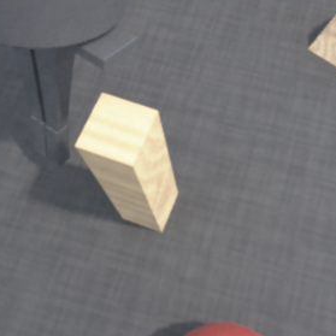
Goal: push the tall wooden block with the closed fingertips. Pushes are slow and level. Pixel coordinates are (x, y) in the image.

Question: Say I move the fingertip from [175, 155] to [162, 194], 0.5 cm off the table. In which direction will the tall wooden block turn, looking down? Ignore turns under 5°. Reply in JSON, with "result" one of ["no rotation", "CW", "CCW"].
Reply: {"result": "CW"}
